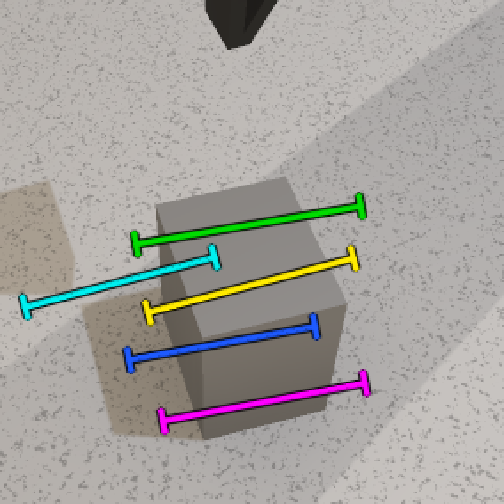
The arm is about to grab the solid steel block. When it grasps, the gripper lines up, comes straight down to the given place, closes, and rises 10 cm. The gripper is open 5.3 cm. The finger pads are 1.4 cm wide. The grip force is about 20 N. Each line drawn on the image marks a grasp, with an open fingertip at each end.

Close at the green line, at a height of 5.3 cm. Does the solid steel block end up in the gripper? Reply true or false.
false
